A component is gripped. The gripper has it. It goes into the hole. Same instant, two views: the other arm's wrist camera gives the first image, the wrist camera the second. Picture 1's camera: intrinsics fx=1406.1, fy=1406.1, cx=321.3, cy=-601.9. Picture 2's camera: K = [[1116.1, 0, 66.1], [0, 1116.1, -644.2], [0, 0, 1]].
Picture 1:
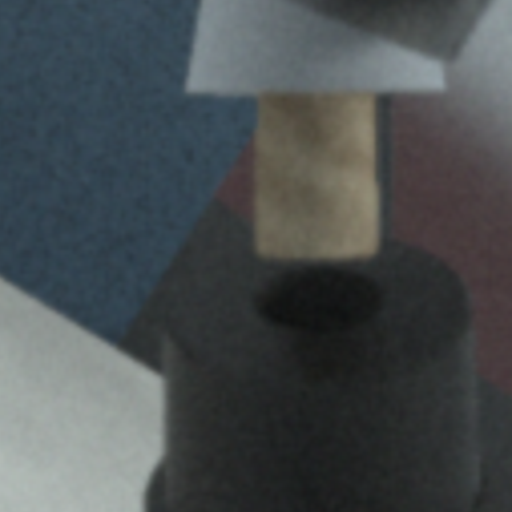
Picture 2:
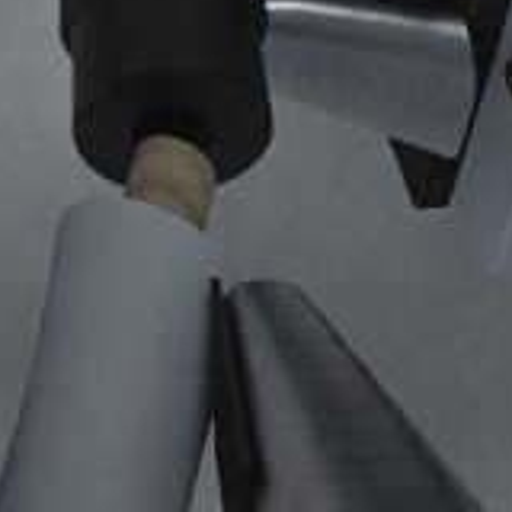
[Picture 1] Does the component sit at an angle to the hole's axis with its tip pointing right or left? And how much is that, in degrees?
Left, 1 degree
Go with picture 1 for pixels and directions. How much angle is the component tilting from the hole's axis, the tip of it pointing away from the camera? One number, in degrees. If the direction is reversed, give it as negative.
-20
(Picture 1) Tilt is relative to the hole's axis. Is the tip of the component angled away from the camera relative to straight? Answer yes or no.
no
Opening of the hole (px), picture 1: (318, 297)
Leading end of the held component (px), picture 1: (316, 253)
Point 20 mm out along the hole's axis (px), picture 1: (313, 5)
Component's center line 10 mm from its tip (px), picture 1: (315, 98)
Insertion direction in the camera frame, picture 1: [0.02, 0.99, -0.13]
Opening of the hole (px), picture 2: (173, 134)
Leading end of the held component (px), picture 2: (176, 164)
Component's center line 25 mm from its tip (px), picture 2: (106, 446)
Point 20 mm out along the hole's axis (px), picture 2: (193, 359)
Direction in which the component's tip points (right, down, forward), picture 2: [0.33, -0.35, 0.88]
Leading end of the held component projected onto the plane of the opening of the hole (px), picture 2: (173, 135)
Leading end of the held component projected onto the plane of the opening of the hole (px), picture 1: (317, 297)
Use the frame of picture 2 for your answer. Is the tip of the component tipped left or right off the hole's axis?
Right
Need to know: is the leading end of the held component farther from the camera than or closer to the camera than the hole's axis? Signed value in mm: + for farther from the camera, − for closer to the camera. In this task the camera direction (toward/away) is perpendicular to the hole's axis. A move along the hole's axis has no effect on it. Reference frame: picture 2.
0.1
